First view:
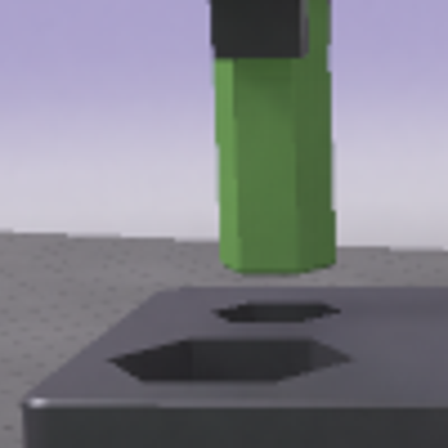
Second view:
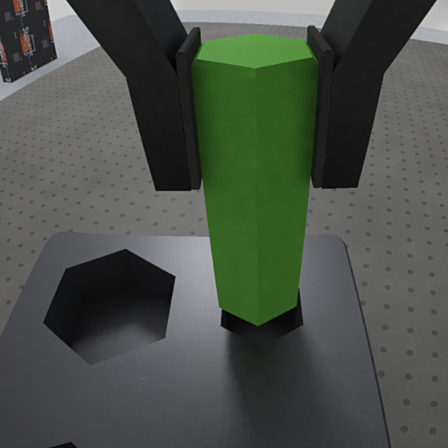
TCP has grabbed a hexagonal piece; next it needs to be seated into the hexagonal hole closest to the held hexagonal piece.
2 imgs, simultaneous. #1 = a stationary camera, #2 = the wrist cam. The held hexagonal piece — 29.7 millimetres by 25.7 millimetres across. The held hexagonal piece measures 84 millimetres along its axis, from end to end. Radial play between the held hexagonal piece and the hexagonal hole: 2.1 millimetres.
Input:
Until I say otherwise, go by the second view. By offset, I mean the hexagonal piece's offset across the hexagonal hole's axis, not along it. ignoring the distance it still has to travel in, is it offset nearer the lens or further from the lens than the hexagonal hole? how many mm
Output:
nearer the lens, 1.3 mm

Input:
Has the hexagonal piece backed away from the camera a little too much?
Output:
No

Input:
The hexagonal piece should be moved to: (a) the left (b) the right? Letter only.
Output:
b

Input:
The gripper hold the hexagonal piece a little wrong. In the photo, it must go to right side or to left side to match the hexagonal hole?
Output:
Right side
